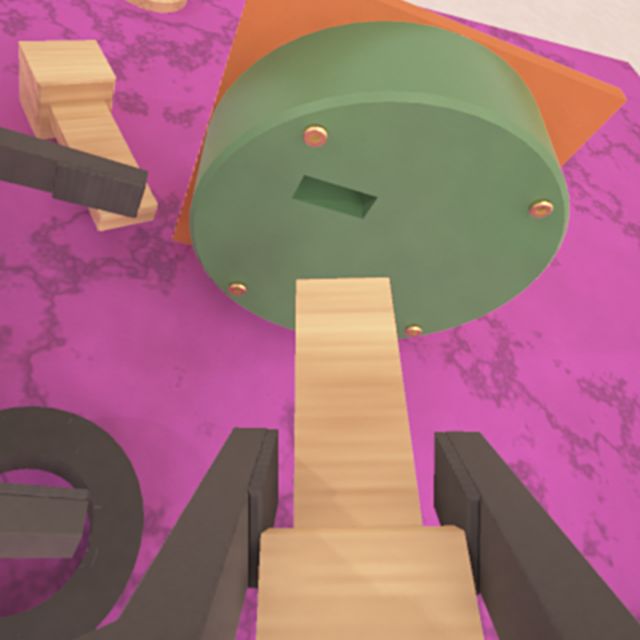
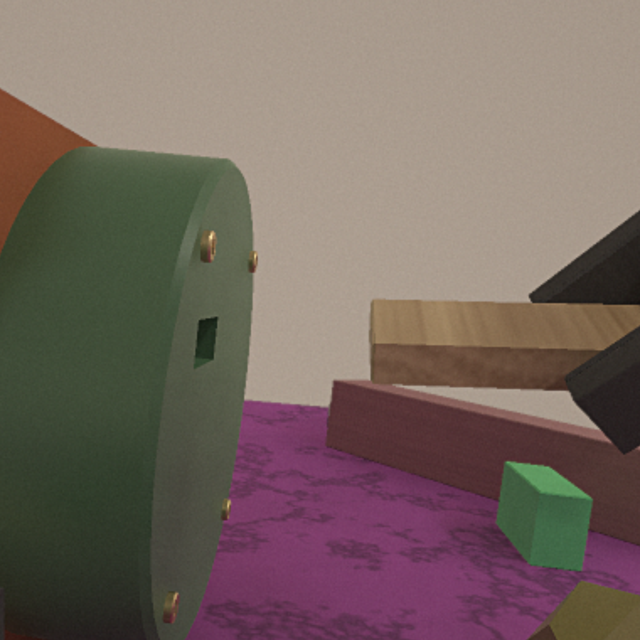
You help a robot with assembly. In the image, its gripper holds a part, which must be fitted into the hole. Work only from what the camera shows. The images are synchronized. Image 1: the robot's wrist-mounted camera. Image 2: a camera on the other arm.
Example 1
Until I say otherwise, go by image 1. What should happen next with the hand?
Tilt the part's rear end 2 degrees to the left and 5 degrees away from the viewer, pivoting on its leading end. Turn it 23 degrees clockwise, as seen from its rear end. Move the part 1.7 mm to the left and 3.9 mm away from the viewer. Then push it straight in.
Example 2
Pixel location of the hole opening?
(334, 197)
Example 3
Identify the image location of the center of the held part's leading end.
(342, 289)
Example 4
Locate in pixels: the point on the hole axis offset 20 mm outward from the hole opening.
(334, 255)
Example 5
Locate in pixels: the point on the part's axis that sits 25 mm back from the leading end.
(348, 386)
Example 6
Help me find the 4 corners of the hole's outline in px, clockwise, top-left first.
(304, 174), (378, 197), (363, 219), (291, 198)
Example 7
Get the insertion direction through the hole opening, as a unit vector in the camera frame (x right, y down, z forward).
[0.03, -0.78, 0.63]
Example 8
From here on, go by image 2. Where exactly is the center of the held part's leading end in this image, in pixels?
(370, 339)
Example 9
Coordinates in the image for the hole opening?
(206, 341)
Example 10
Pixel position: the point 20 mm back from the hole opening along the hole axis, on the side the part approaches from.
(303, 352)
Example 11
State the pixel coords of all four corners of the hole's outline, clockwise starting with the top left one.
(198, 319), (218, 316), (213, 359), (193, 369)
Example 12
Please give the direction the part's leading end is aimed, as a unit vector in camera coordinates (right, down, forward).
[-0.99, -0.03, 0.11]
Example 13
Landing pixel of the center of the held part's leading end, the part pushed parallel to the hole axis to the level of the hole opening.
(208, 320)
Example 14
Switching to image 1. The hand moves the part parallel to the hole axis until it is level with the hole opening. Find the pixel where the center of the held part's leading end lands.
(341, 187)
